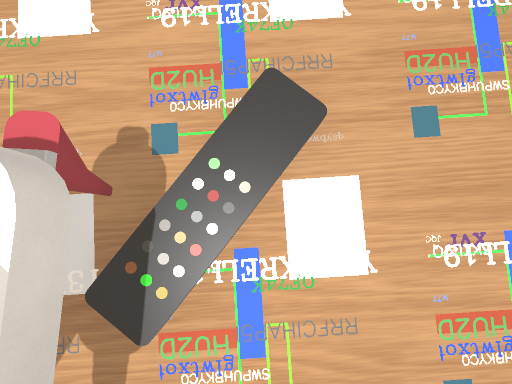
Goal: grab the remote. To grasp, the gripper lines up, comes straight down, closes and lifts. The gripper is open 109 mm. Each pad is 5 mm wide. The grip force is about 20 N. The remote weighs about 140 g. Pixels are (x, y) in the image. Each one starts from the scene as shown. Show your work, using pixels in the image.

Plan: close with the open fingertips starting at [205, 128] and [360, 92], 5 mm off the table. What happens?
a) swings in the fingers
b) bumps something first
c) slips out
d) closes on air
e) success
Way in: clear.
The fingers overlap it by 14 mm from their tips.
They meet a corner or a slope.
That's too steep for friction to hold.
Answer: c

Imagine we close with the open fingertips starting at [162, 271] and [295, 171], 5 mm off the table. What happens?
Way in: a finger hits the remote at [147, 277].
Answer: A finger hits the remote on the way in.

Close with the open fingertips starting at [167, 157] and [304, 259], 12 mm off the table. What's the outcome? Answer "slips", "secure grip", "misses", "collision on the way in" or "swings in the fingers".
Way in: clear.
The fingers overlap it by 8 mm from their tips.
Width at the pads: 48 mm
Once gripped, the pads press on it head-on.
Weight: about 140 g
Center of mass: [211, 201], 6 mm horizontally from the middle of where it's gripped
The pads can hold that.
Answer: secure grip
